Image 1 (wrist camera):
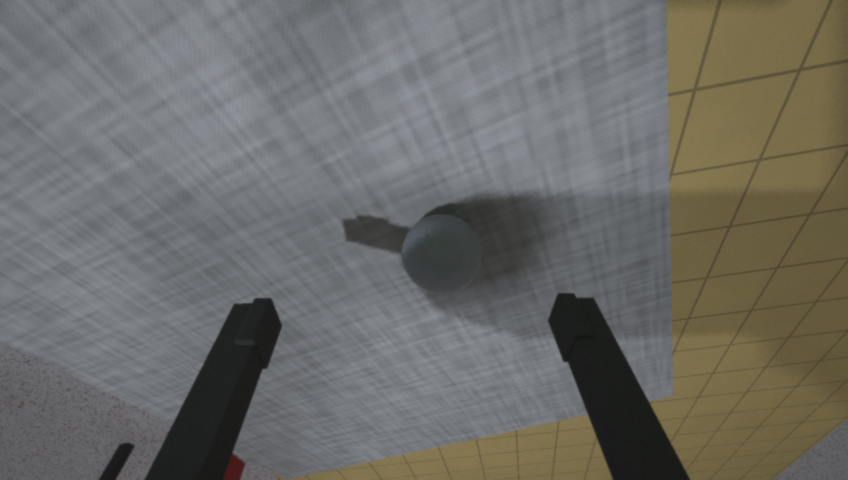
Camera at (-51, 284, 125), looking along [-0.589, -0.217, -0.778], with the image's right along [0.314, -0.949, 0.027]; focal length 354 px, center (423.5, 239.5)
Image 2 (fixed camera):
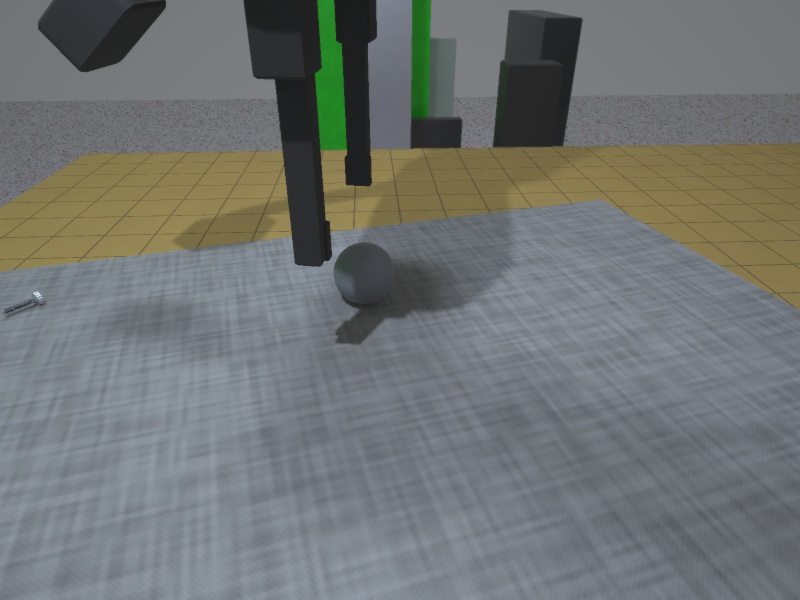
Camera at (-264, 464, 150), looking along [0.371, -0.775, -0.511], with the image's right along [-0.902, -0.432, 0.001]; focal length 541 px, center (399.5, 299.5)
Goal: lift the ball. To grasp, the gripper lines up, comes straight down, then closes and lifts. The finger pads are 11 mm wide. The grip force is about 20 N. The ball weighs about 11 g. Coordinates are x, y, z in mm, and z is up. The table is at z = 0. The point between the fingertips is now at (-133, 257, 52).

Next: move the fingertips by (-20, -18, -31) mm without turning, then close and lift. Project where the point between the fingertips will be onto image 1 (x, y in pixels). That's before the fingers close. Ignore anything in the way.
(441, 291)

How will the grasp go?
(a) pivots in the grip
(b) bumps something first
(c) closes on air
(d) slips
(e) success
d

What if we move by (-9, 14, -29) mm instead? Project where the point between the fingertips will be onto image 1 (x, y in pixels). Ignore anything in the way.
(374, 259)

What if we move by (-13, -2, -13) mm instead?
(409, 303)
